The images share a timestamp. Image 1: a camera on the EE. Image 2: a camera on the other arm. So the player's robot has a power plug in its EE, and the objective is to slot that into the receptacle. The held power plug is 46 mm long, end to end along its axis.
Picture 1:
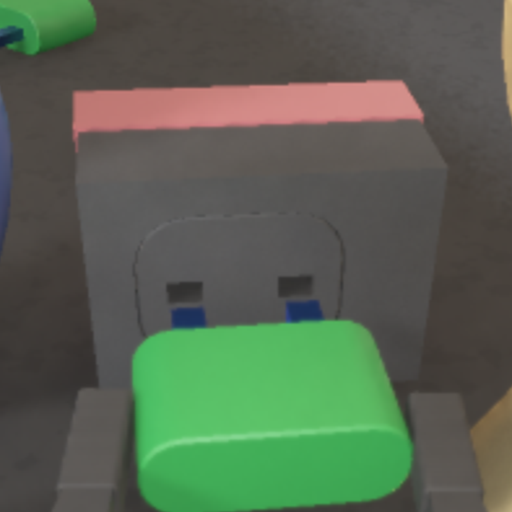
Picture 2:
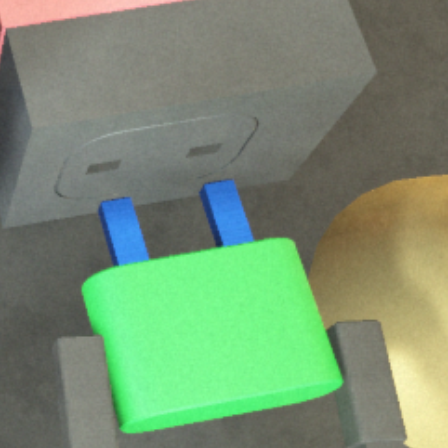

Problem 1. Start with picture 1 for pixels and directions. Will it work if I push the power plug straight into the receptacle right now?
Yes. It's lined up and straight, so slide it straight in.
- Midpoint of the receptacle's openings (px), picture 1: [240, 289]
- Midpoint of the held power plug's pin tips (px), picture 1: [244, 311]
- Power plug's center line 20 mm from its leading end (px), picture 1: [257, 373]
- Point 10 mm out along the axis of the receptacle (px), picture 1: [246, 317]
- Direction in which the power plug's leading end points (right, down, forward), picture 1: [-0.13, -0.64, 0.76]
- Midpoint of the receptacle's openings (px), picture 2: [154, 158]
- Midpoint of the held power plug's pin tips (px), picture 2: [164, 192]
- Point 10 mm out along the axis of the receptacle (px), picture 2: [167, 201]
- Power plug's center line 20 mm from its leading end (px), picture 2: [192, 281]
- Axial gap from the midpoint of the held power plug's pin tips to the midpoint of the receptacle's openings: 8 mm
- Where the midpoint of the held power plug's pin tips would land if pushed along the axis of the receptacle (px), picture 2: [153, 158]
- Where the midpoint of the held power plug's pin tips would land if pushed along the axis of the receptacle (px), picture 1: [240, 289]
